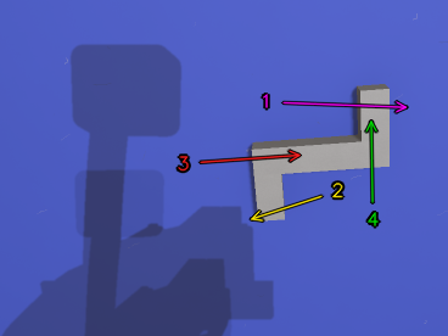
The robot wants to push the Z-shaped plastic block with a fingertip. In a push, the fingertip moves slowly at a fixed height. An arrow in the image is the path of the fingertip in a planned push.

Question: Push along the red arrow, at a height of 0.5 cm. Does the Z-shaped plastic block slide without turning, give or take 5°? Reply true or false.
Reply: true
